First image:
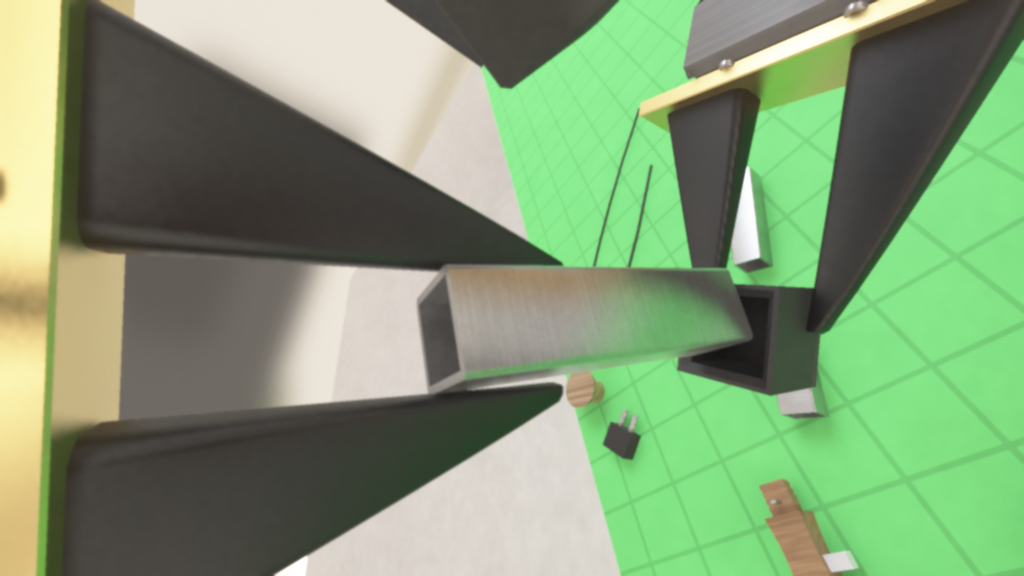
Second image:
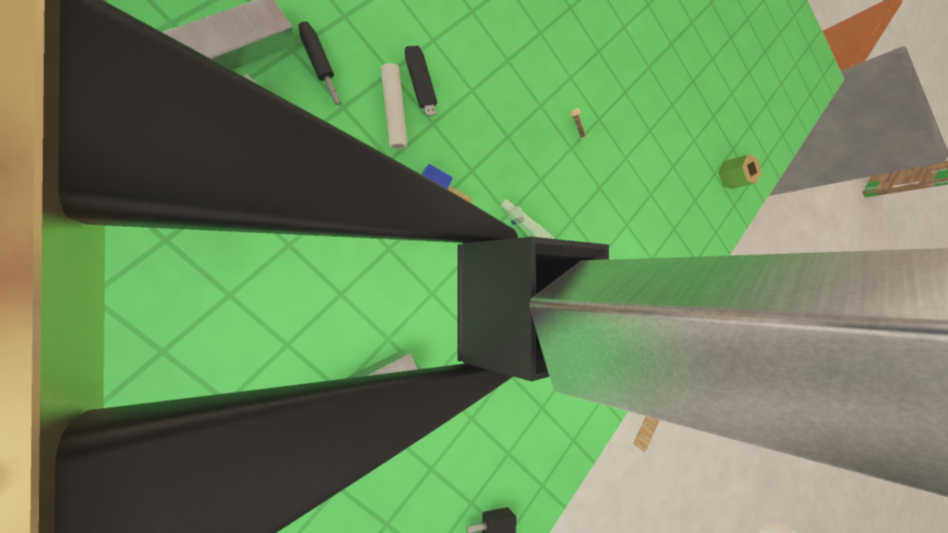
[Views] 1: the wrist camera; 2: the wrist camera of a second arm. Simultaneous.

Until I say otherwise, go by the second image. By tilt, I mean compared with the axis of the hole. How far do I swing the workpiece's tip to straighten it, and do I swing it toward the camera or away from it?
2°, away from the camera

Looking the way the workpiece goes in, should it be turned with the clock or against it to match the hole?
With it

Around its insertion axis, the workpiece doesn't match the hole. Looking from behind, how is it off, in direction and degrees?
Counter-clockwise by 24°

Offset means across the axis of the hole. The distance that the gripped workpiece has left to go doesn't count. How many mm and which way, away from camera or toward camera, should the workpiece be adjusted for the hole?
4.6 mm away from the camera.

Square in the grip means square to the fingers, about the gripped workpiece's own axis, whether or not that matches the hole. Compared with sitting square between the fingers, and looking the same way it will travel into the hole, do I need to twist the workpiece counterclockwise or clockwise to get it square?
clockwise

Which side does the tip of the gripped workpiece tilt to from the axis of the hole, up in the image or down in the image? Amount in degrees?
0°

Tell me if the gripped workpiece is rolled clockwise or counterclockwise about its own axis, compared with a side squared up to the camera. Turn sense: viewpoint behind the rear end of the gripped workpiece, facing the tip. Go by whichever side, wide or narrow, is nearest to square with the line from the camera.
Counterclockwise
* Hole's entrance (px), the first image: x=722, y=332
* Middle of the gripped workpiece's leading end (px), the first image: x=707, y=313
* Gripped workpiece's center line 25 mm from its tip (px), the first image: x=645, y=318
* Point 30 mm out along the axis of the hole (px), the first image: x=647, y=336
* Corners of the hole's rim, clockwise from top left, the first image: x=692, y=292, x=765, y=297, x=758, y=380, x=686, y=362
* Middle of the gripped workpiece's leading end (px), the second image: x=570, y=323
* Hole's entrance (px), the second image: x=574, y=305
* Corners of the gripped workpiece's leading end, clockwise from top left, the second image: x=527, y=301, x=583, y=258, x=603, y=341, x=555, y=395
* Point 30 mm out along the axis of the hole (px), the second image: x=741, y=317
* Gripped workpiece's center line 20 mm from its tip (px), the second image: x=677, y=335
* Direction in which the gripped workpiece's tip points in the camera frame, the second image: [-0.68, 0.01, 0.74]
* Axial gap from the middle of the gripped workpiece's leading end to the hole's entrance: 2.5 mm
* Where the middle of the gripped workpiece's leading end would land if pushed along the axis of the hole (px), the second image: x=559, y=322
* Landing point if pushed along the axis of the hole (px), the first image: x=713, y=313

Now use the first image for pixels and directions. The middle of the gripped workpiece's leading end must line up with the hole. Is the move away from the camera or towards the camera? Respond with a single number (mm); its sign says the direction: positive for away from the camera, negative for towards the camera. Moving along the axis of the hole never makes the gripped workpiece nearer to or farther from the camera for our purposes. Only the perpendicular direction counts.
-2.4
